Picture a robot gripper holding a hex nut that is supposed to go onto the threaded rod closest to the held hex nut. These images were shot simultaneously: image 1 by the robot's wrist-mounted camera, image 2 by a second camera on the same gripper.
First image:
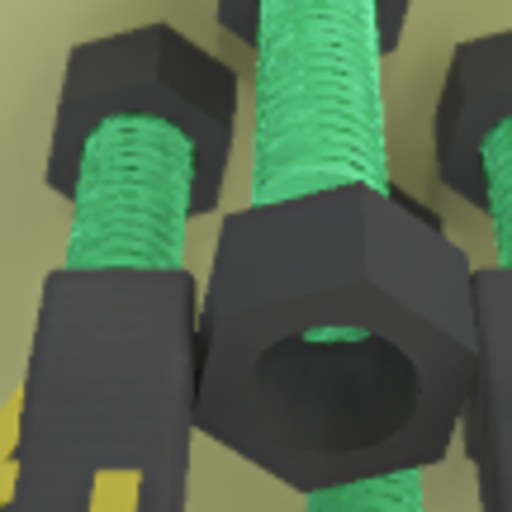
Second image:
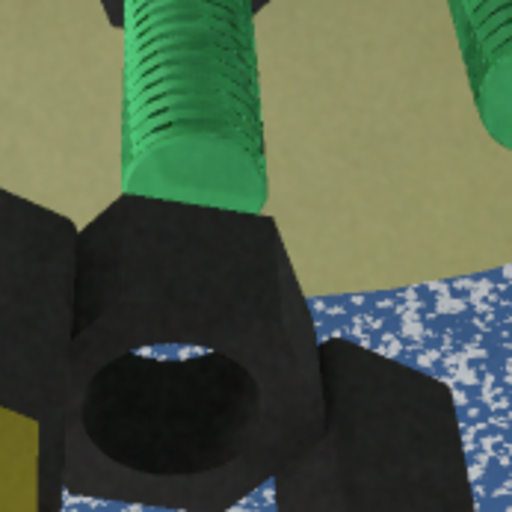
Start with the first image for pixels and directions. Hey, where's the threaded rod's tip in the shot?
[319, 221]
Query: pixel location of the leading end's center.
[331, 283]
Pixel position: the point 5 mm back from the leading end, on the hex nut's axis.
[332, 344]
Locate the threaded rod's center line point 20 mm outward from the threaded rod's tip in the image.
[321, 470]
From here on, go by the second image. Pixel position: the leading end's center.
[171, 297]
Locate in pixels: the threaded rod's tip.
[194, 193]
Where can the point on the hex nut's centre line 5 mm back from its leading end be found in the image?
[172, 362]
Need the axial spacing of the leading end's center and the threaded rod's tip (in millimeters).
7.6 mm
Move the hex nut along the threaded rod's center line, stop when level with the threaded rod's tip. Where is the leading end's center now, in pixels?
[169, 209]
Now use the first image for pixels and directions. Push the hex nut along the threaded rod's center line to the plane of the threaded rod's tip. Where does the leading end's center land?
[329, 199]
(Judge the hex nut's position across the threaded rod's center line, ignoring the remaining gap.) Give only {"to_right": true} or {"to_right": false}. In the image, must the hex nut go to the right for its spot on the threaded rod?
{"to_right": false}
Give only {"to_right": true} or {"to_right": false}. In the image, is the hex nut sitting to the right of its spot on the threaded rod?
{"to_right": true}
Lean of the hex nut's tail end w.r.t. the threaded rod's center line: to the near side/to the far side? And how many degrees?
0°
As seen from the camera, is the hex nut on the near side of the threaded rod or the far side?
near
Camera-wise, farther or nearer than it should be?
Nearer
